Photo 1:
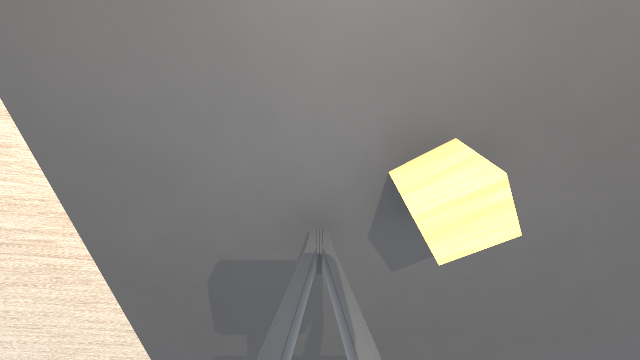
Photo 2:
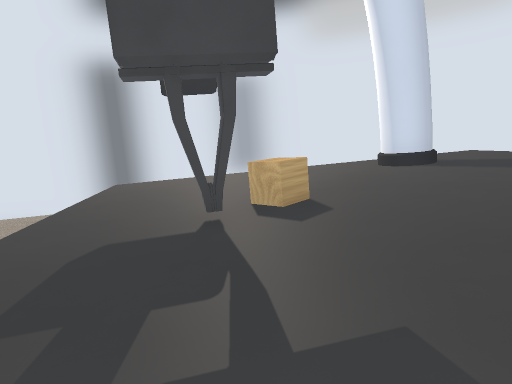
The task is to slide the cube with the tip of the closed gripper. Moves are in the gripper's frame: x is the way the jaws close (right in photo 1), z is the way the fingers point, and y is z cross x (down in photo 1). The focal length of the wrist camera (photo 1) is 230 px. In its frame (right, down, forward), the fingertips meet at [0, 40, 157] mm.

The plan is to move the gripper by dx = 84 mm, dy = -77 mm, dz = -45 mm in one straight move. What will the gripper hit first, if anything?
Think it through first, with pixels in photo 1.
Path of the gripper's tip: [319, 238] to [562, 170]
Height above the table: 8 mm to 53 mm
After 54 mm, a finger hits the cube at [415, 222].
Answer: The cube

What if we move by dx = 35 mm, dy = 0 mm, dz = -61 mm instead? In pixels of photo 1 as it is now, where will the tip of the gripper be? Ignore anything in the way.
[395, 335]
